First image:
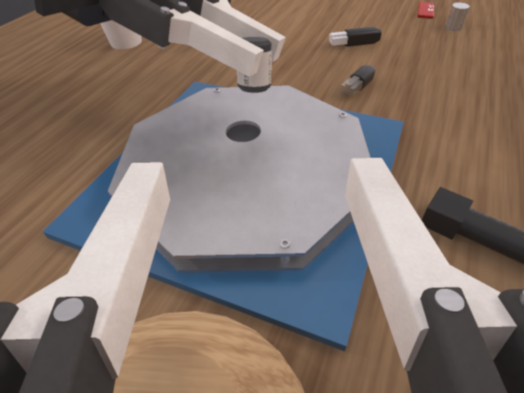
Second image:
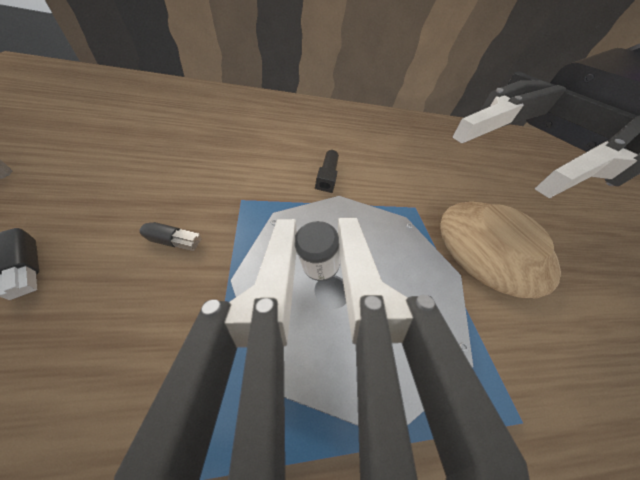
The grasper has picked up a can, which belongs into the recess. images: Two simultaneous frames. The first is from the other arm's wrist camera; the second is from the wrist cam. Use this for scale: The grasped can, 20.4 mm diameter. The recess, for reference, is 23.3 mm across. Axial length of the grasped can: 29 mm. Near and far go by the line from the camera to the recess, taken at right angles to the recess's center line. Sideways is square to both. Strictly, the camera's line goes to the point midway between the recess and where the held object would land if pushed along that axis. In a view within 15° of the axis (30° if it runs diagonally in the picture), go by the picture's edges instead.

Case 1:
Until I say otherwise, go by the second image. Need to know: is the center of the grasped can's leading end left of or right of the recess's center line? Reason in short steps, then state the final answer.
Leading end at [321, 265], recess at [332, 290]
Gap along the axis ≈ 25.4 mm
Pushed straight in, it lands at [315, 284]
Its miss has a component of 18.2 px left
Scale that way ≈ 1.56 px/mm
Offset = 18.2 / 1.56 = 11.7 mm
Final answer: left

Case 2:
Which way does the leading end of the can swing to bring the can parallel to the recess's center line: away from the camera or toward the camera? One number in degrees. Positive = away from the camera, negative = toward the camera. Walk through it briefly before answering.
Leading end at [321, 265]
20 mm back along its center line: [317, 246]
If it were straight, that would be at [328, 244]
The difference has a component of 5.6 px toward the camera
At about 1.68 px/mm, that's 5.6 / 1.68 = 3.3 mm
Its tail end leans asin(3.3 / 20) = 9° that way, so its leading end points away from the camera
Final answer: -9

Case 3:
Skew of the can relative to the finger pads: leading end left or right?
right

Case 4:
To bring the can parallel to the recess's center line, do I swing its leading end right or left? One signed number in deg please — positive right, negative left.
-12
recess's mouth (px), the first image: [243, 131]
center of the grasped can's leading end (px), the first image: [254, 89]
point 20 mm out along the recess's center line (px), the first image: [240, 104]
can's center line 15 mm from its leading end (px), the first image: [254, 63]
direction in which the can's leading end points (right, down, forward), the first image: [-0.01, 0.85, 0.53]
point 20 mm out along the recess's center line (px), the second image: [339, 276]
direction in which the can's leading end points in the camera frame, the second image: [0.10, 0.53, 0.84]
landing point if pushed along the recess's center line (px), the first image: [256, 123]

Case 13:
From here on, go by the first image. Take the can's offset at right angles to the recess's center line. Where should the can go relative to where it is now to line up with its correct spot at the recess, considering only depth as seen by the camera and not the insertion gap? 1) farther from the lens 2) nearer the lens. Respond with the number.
2
